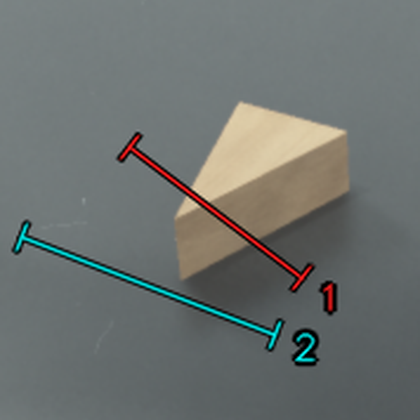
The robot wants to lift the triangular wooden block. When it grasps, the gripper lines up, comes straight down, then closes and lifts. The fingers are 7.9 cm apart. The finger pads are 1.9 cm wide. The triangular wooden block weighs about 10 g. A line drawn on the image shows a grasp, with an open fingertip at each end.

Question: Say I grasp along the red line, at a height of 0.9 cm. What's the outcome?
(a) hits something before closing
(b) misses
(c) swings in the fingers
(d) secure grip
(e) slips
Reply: d
